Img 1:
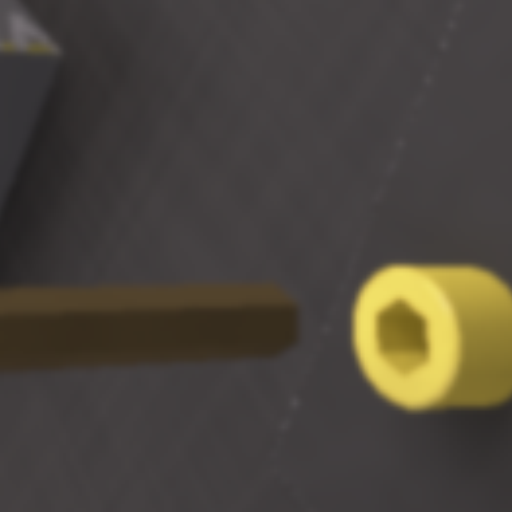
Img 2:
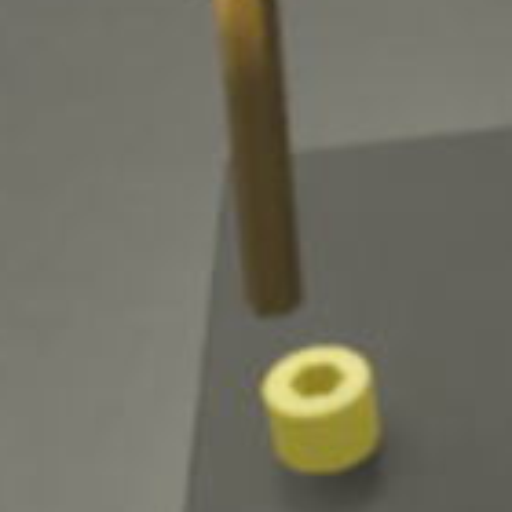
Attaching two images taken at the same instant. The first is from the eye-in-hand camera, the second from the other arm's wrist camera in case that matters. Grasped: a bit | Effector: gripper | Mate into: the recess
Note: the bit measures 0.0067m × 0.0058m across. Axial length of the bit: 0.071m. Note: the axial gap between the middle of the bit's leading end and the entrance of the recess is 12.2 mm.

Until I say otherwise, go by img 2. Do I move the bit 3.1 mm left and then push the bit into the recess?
No. That move goes the wrong way. Tilt the bit's rear end 5.1 degrees left, pivoting on its tip. Move the bit 3.1 mm right. Then push it straight in.
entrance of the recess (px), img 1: (401, 336)
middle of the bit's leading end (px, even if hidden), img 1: (277, 319)
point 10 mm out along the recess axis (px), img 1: (319, 337)
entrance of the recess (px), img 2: (316, 380)
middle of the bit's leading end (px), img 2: (274, 304)
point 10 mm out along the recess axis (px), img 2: (304, 315)
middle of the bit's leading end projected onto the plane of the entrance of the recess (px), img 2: (291, 384)
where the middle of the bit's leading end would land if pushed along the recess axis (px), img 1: (378, 318)
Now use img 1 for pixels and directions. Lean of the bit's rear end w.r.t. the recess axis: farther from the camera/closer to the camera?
closer
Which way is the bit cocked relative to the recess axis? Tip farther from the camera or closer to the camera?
farther
